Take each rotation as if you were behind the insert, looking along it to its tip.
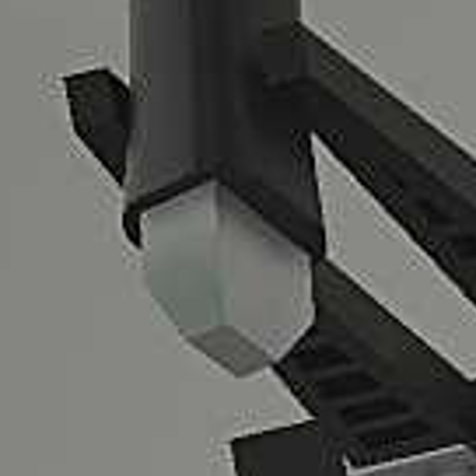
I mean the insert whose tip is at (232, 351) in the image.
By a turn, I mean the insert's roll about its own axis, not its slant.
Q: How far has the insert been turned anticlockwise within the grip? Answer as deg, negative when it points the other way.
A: -13
